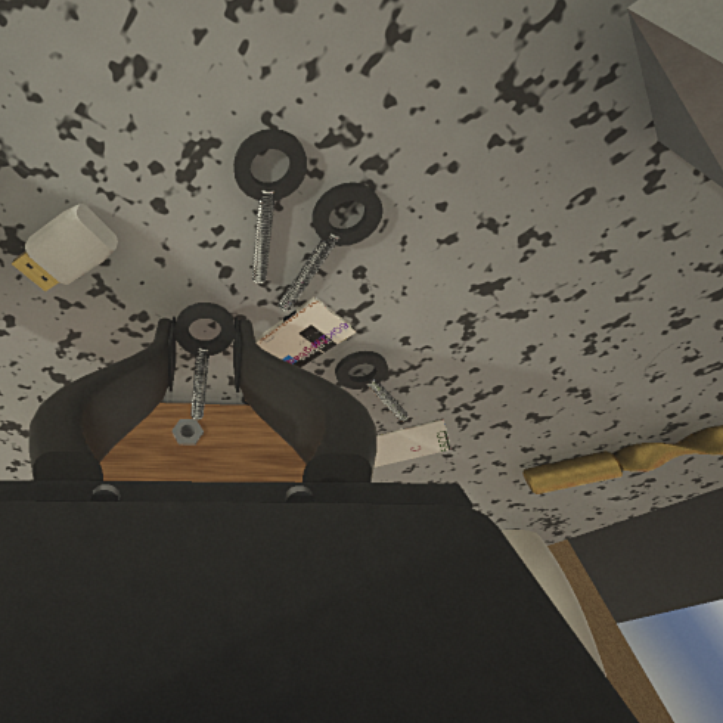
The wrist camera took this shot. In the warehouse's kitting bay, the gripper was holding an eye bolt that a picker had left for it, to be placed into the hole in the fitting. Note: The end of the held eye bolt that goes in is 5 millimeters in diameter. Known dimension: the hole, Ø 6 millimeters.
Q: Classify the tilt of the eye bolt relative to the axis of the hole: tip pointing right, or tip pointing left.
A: left
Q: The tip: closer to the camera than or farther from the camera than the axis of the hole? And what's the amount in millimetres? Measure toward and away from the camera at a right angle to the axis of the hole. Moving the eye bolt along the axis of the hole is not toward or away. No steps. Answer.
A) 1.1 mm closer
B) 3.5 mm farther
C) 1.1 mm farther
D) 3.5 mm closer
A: A
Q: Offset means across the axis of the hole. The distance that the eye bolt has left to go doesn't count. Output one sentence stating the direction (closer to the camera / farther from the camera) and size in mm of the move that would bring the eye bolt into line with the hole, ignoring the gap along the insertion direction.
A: Move it 1.1 mm farther from the camera.
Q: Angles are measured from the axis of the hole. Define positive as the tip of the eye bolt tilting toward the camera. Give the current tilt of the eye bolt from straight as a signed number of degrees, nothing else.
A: 9
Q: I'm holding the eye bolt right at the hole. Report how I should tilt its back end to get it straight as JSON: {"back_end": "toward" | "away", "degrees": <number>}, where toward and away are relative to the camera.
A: {"back_end": "toward", "degrees": 9}
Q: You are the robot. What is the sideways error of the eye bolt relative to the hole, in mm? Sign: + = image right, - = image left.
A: +3.5 mm
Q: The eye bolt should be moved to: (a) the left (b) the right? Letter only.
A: a
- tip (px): [197, 415]
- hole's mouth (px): [187, 430]
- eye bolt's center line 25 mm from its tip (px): [201, 365]
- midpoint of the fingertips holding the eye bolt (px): [204, 338]
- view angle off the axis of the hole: 33°
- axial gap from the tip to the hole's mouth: 12.1 mm
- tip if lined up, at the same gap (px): [188, 412]
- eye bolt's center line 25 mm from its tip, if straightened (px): [199, 373]
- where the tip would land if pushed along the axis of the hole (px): [196, 433]
